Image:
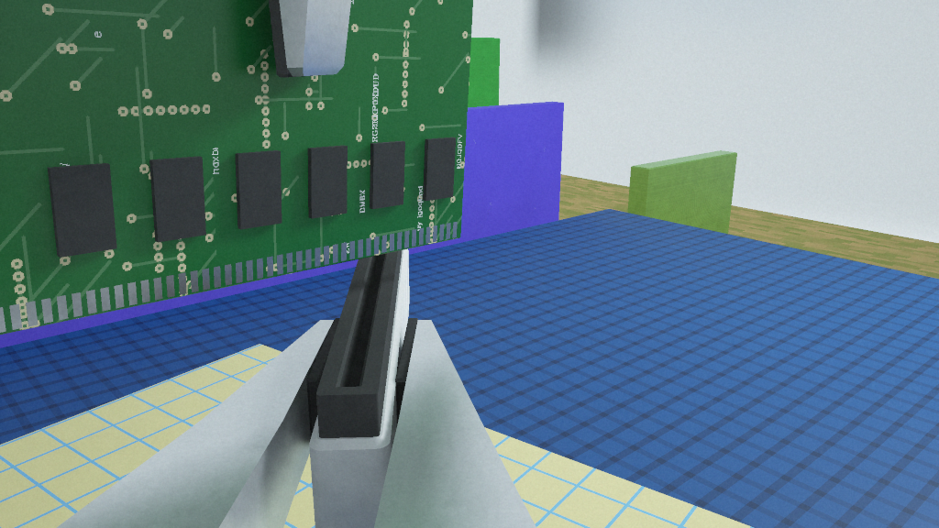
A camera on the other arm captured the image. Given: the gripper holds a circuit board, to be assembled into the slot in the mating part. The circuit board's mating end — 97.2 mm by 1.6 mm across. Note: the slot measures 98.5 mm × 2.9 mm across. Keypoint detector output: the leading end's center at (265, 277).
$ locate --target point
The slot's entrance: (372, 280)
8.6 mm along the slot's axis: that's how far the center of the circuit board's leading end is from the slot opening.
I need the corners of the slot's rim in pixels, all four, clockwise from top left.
(379, 225), (390, 225), (359, 381), (340, 381)

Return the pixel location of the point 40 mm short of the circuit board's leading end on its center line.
(258, 43)

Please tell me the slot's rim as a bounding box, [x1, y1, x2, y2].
[340, 225, 390, 381]

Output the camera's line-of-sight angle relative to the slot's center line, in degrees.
72°

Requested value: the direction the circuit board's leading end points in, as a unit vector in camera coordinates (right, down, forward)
[-0.05, 0.96, 0.29]

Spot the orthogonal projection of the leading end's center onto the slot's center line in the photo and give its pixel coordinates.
(371, 241)

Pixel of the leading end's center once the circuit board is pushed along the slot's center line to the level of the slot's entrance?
(268, 322)

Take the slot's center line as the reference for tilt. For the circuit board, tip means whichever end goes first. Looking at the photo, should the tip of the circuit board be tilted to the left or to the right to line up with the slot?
To the right.

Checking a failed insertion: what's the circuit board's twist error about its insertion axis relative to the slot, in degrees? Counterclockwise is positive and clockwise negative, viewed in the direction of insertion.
-47°

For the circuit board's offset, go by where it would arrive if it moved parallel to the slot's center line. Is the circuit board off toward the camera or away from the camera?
toward the camera

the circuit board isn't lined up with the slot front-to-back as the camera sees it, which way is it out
forward, toward the camera

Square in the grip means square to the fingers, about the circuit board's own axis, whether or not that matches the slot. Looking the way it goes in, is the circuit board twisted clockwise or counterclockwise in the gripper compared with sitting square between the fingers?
It's twisted clockwise in the gripper.
